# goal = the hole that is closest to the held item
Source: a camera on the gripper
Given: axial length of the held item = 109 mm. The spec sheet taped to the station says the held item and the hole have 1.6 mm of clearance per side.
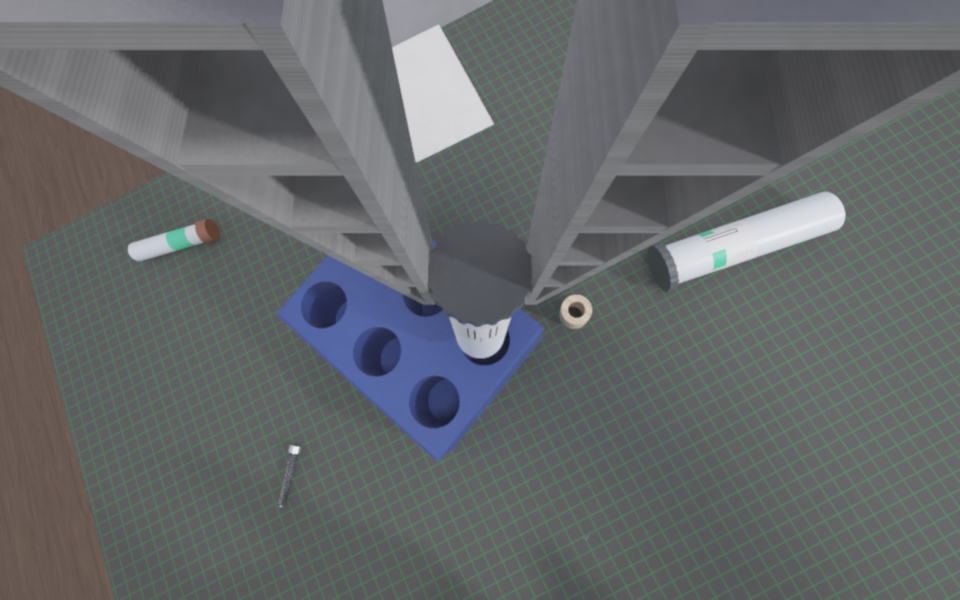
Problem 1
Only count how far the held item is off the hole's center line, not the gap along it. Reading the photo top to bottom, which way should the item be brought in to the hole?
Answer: Toward the bottom

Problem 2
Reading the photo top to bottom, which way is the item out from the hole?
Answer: Toward the top

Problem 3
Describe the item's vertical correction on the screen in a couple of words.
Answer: Move it down

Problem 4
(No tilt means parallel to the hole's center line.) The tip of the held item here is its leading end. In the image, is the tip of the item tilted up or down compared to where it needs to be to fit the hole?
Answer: down

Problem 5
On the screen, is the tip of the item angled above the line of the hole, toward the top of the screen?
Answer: No

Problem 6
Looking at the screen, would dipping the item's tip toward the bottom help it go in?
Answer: No

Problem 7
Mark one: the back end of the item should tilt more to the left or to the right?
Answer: left

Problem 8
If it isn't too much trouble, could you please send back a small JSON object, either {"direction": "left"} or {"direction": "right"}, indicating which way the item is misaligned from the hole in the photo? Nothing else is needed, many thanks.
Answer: {"direction": "left"}

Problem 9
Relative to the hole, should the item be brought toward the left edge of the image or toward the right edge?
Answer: It should be brought toward the right edge.
